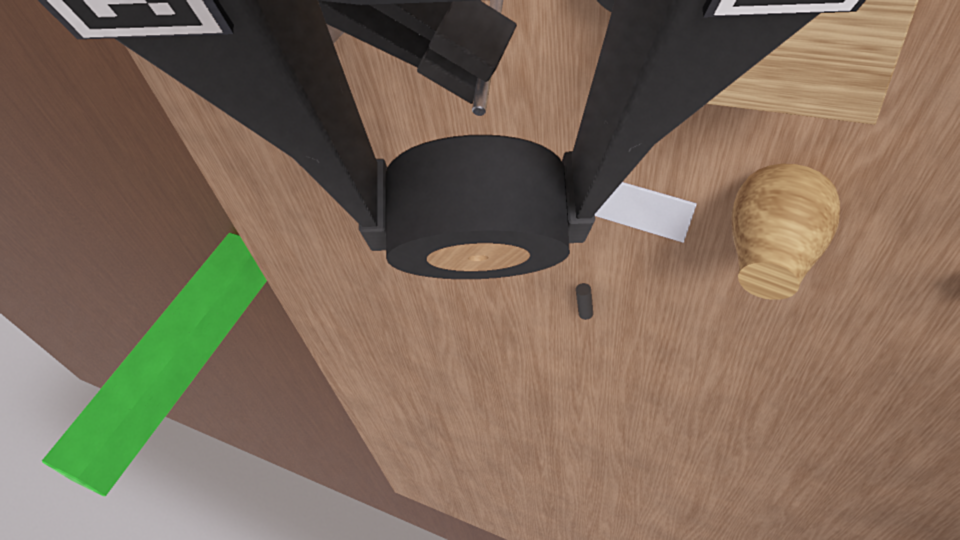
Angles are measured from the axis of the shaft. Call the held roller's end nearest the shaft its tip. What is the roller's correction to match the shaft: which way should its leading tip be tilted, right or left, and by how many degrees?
Right, 10 degrees

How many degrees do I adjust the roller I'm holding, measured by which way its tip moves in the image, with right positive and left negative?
10°

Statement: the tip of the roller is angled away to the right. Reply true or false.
false

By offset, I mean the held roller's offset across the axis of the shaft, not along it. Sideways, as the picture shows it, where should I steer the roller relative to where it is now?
Further left

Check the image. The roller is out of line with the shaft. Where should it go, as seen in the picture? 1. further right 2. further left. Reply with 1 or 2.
2

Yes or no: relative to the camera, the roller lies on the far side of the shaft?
Yes

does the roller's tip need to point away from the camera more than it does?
yes
